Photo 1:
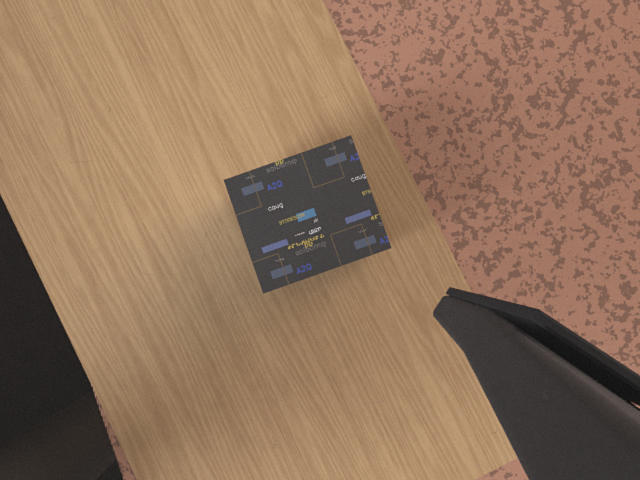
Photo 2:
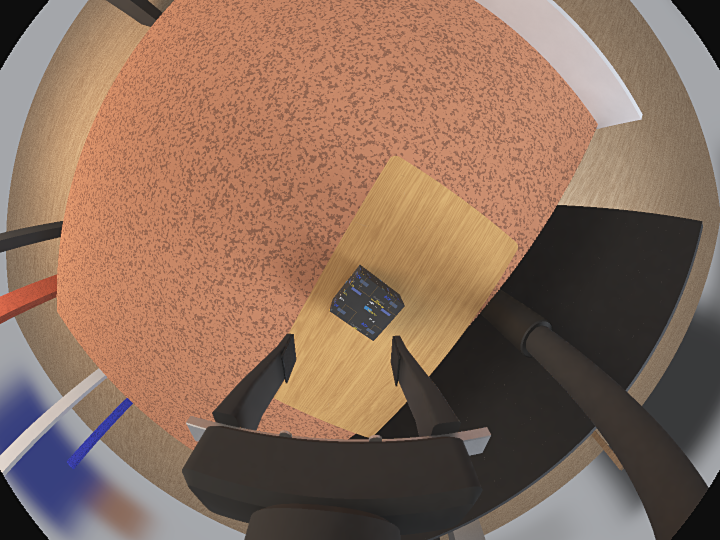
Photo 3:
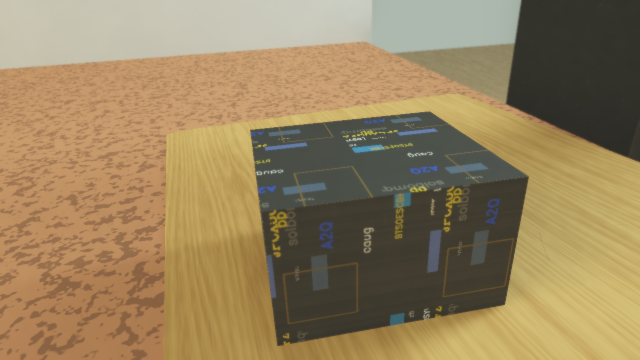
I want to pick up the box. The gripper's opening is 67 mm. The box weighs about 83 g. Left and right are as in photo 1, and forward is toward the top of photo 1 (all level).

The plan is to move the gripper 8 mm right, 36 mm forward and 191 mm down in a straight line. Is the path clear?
Yes.
